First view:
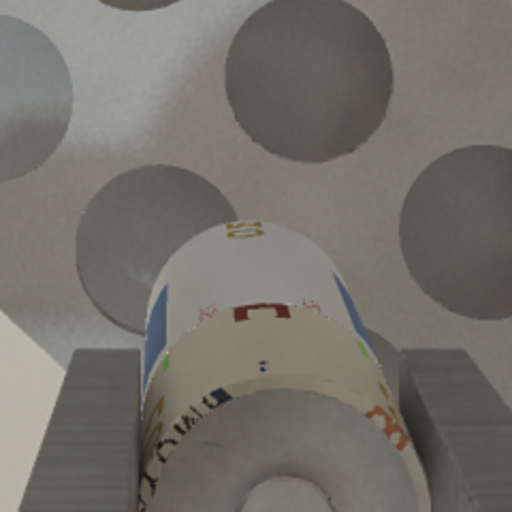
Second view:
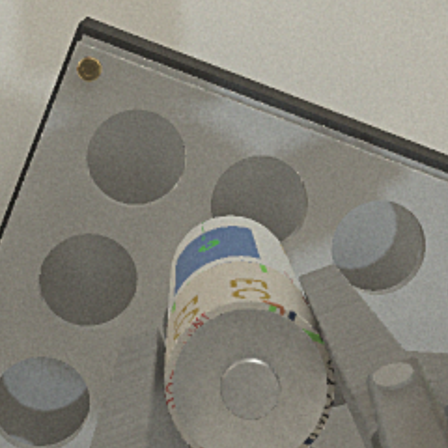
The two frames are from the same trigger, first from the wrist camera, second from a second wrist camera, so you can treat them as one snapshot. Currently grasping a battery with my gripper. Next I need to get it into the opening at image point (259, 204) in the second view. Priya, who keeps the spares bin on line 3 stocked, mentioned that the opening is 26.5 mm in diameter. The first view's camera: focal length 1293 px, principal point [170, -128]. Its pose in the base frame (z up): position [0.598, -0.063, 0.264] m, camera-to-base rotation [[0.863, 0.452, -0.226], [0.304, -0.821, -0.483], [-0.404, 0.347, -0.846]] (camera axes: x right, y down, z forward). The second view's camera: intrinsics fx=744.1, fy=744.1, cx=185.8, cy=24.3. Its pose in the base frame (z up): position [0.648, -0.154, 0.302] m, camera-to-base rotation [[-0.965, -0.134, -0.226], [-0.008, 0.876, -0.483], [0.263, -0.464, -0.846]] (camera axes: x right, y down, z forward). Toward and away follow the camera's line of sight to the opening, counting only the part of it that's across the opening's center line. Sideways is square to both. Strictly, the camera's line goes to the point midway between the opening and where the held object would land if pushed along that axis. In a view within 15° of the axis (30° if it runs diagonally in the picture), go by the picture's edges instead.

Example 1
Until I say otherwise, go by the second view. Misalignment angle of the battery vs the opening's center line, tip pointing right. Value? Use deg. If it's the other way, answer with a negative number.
+2.6
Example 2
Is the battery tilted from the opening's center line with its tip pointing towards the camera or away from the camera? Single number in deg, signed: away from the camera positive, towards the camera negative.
+4.8
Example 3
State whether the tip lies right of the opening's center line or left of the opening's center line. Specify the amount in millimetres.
14 mm left
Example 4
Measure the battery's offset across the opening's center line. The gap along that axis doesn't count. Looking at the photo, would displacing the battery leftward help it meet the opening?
No
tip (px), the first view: [249, 323]
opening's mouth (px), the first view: [159, 250]
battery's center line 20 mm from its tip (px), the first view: [261, 386]
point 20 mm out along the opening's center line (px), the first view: [150, 281]
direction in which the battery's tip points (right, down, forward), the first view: [0.00, 0.00, 1.00]
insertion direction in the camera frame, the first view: [0.05, 0.08, 1.00]
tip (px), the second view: [230, 274]
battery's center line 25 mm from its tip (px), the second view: [238, 320]
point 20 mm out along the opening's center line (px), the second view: [273, 228]
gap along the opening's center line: 38 mm
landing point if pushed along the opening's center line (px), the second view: [211, 219]
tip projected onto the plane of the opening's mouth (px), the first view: [247, 257]
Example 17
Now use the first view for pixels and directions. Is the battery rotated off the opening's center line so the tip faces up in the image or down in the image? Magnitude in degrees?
4.5° up
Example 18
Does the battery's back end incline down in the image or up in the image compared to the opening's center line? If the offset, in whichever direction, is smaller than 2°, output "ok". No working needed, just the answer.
down
